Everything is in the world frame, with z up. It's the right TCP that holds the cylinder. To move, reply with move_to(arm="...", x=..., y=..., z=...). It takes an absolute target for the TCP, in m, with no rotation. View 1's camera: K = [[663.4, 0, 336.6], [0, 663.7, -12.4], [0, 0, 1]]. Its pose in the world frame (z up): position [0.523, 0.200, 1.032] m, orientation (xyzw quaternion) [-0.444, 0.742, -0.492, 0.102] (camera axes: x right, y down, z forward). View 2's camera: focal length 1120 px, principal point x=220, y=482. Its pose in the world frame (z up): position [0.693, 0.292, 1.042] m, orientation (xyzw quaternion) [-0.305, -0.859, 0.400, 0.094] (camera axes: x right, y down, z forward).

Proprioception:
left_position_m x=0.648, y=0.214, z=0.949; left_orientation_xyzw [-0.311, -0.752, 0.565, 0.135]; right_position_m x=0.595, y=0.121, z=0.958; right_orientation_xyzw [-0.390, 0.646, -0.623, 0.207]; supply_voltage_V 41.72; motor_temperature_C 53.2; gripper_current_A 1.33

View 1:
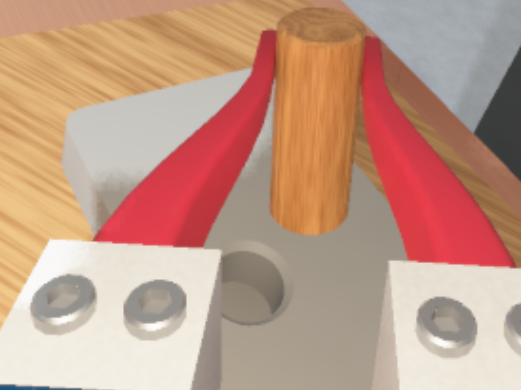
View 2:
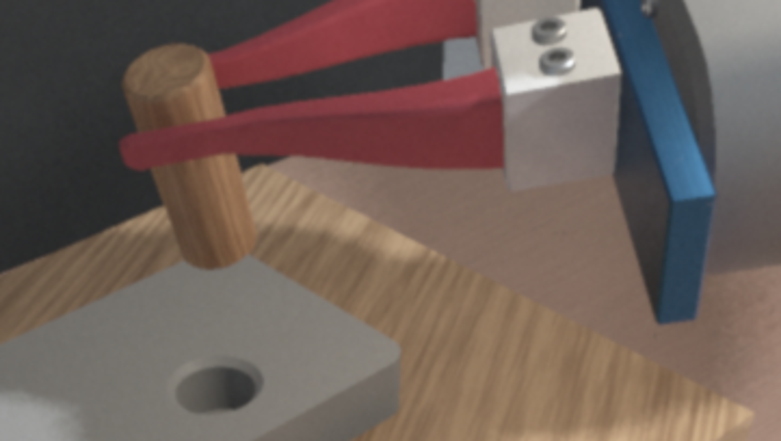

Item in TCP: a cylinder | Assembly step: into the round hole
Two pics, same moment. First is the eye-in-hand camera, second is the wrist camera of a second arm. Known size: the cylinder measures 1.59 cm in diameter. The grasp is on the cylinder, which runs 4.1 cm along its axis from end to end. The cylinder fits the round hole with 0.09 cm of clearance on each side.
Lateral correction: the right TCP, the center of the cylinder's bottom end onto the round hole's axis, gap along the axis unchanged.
move_to(arm="right", x=0.601, y=0.124, z=0.958)

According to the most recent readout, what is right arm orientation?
[-0.390, 0.646, -0.623, 0.207]
